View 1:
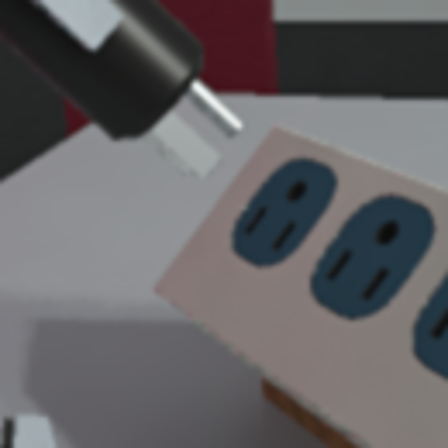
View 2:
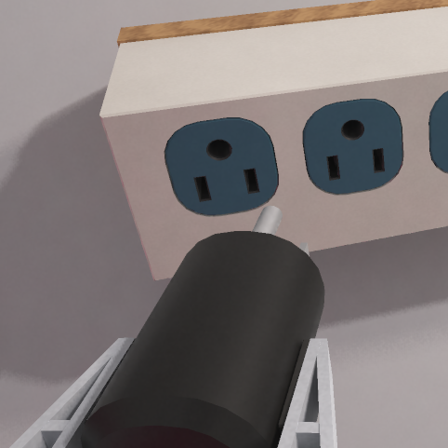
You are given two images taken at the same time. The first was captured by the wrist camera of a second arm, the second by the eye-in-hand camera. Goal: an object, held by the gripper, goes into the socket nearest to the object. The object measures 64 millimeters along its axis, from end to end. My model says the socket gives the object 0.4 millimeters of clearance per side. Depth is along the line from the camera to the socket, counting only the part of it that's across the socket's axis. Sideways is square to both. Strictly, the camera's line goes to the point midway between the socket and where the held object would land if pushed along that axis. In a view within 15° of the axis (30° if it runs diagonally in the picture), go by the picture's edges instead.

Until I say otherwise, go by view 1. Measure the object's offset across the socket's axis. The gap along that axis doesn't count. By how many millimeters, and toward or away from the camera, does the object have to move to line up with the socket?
11 mm away from the camera.

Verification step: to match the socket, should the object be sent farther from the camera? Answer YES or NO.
YES

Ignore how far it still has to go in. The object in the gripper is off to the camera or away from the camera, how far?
To the camera, 11 mm.

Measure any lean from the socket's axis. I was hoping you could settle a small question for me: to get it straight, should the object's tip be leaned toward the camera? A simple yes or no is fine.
No
